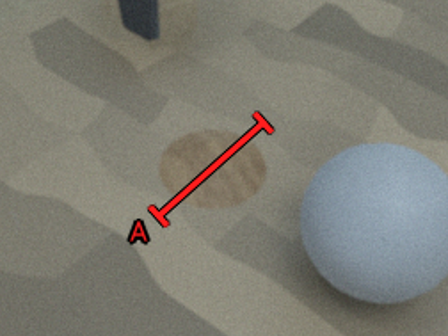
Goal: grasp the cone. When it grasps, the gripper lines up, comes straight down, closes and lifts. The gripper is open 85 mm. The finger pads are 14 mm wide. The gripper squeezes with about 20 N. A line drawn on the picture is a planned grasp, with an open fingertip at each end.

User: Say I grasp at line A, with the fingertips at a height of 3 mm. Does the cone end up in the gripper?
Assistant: No
